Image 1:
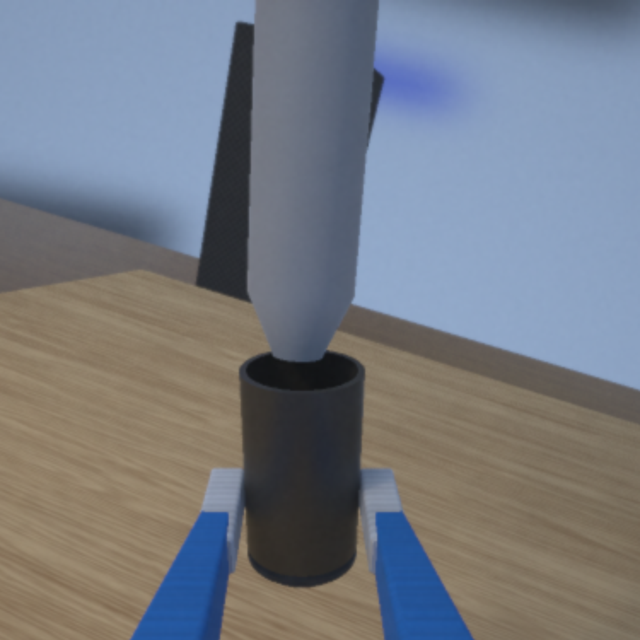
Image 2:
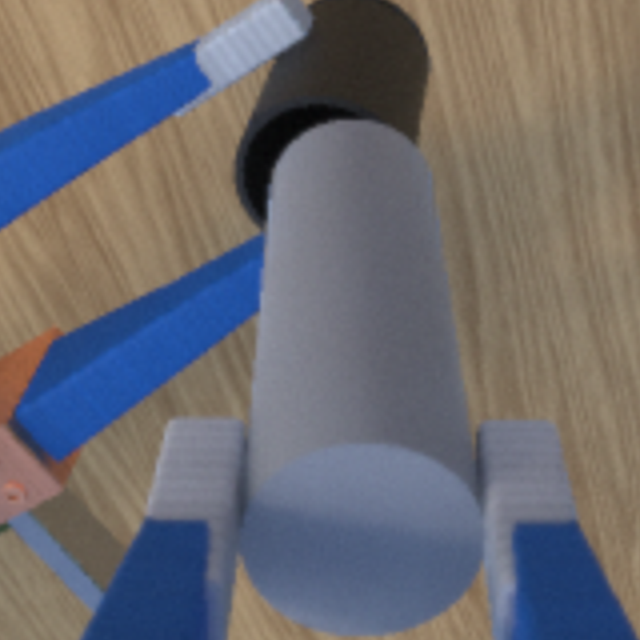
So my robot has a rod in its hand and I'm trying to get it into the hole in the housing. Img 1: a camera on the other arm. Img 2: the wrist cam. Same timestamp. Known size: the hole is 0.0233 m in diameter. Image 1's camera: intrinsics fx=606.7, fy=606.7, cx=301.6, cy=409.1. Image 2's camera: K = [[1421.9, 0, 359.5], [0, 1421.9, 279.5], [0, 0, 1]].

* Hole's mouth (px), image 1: (302, 368)
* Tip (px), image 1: (297, 355)
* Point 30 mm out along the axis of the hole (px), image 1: (302, 217)
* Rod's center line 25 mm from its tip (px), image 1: (304, 234)
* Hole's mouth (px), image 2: (321, 178)
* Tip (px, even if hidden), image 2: (351, 155)
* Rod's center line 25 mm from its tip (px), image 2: (353, 234)
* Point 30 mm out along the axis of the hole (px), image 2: (292, 279)
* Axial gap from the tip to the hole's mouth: 0.0007 m
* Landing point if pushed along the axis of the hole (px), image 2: (351, 153)
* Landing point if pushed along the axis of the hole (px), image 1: (297, 358)
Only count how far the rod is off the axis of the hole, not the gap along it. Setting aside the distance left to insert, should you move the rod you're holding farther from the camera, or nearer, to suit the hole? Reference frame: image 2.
Farther
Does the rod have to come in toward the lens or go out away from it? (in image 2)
out
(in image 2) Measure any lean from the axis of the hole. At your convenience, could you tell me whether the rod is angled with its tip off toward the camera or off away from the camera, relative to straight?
Away
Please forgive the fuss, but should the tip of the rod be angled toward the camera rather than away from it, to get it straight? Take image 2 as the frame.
Yes
